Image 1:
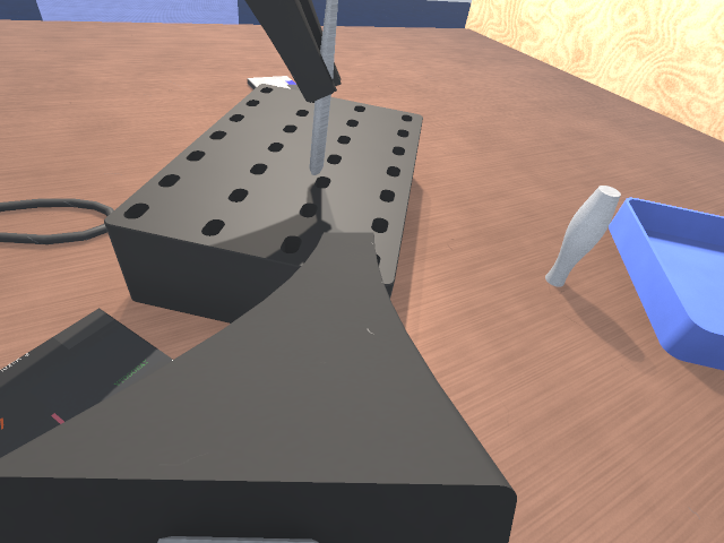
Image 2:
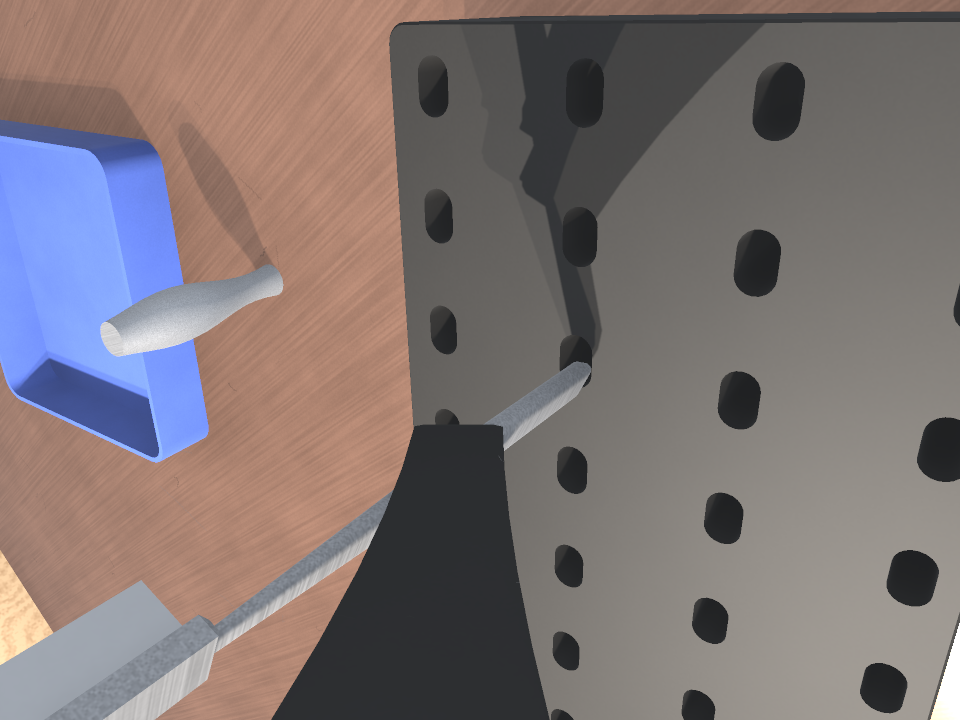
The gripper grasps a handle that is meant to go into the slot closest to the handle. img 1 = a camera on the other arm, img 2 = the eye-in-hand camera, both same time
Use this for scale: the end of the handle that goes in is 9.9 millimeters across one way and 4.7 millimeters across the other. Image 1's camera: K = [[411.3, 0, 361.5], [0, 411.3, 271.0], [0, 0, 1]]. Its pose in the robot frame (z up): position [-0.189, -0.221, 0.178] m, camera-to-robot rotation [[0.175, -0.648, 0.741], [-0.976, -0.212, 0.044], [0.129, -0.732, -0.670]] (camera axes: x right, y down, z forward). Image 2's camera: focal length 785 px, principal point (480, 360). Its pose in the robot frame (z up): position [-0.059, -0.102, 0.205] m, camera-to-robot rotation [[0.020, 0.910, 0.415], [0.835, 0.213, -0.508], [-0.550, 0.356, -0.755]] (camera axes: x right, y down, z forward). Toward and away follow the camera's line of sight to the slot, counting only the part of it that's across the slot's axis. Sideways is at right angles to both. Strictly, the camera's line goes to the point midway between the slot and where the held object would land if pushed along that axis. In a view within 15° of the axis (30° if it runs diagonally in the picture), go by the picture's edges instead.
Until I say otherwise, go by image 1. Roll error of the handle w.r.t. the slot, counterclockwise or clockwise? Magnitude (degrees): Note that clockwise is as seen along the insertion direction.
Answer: 25 deg clockwise

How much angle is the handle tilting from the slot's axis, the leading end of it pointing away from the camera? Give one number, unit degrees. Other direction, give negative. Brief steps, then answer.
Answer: If it were straight, the handle would be seen about 60° from end-on
It's seen about 59° from end-on
Its tail end leans 60 - 59 = 1° toward the camera, so its leading end points away from the camera
=> 1

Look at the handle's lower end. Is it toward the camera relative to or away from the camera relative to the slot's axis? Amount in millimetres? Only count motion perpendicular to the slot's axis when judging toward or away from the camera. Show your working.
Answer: Image 1: leading end at (315, 173), slot at (322, 182)
Image 2: leading end at (582, 373), slot at (575, 361)
Let g be the gap along the axis, d the offset away from image 1's camera, and s the offset to the right in image 1
s ≈ -4.3 mm
In image 1 it looks 4.7 mm out along the axis: 0.86 g + 0.51 d + 0.01 s = 4.7
In image 2 it looks 3.2 mm across the axis (down is positive): 0.84 d - 0.55 s = 3.2
Solving: g = 4.9 mm, d = 1.0 mm
=> 1.0 mm away

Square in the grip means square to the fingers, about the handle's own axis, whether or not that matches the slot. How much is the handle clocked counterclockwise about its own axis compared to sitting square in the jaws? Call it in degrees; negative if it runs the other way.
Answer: -25

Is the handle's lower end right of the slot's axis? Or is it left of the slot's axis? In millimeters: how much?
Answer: 4.3 mm left

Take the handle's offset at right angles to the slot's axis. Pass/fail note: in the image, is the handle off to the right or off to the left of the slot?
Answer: Off to the left

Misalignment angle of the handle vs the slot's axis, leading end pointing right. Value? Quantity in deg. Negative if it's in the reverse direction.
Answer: -2

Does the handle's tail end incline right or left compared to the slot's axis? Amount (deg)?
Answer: 2 deg right
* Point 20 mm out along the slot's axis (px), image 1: (325, 150)
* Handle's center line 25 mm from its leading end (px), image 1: (319, 132)
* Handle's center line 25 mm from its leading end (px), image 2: (524, 415)
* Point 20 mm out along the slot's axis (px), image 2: (533, 394)
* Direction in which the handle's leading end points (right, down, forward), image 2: [0.58, -0.34, 0.74]
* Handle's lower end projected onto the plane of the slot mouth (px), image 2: (592, 365)
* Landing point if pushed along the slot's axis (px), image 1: (315, 180)

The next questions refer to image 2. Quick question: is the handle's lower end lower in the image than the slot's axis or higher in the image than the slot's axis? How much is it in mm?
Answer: 3.2 mm lower
